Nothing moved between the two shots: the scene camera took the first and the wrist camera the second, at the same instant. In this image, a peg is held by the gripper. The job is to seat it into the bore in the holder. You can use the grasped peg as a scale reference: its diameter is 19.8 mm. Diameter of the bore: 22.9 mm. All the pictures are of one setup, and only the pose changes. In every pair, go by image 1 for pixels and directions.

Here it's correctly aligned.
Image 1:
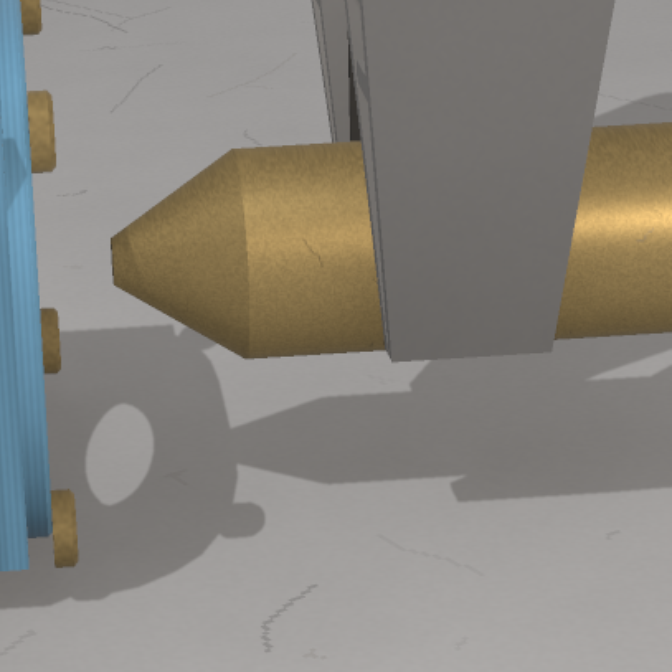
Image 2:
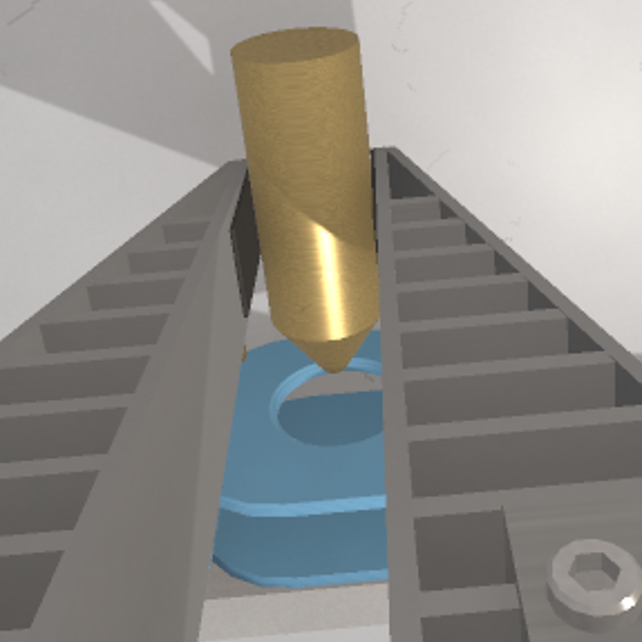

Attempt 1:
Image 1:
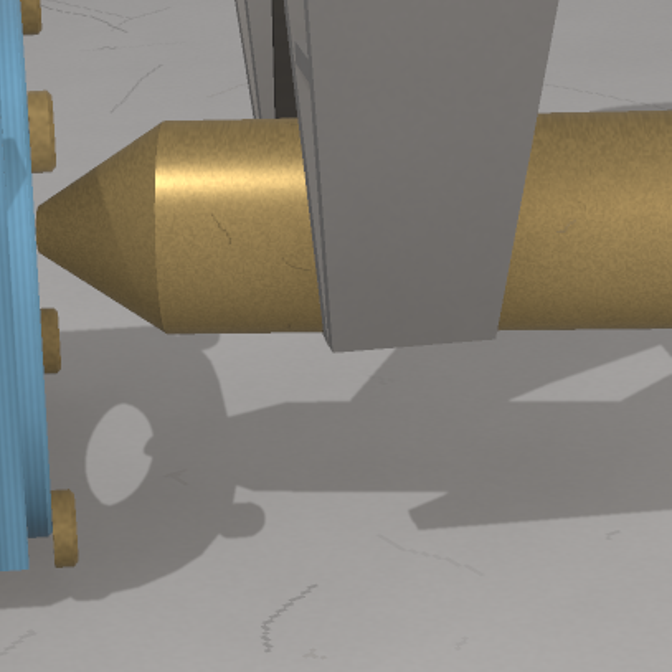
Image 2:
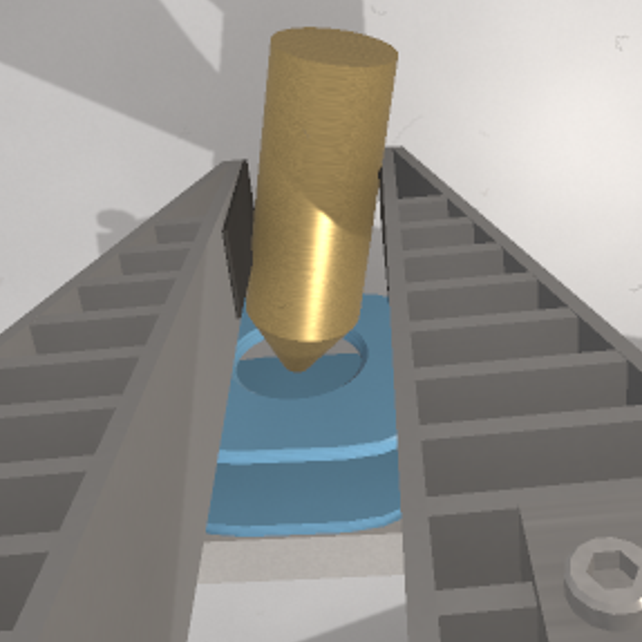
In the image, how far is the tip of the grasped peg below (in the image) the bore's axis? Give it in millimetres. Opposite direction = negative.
-3
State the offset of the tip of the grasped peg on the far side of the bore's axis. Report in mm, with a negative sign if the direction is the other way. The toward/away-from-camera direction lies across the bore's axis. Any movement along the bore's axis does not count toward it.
-1

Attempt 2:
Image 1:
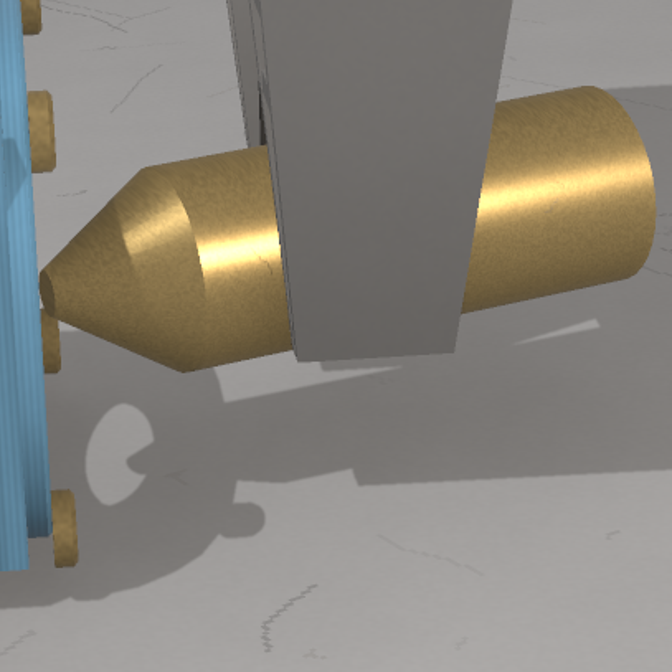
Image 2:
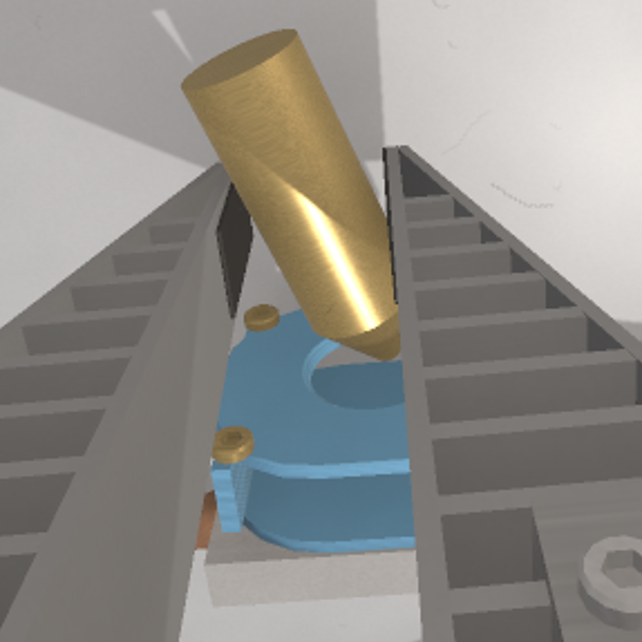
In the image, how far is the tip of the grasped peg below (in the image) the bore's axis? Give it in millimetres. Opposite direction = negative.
3
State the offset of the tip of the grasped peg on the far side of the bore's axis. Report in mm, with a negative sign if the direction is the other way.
-2
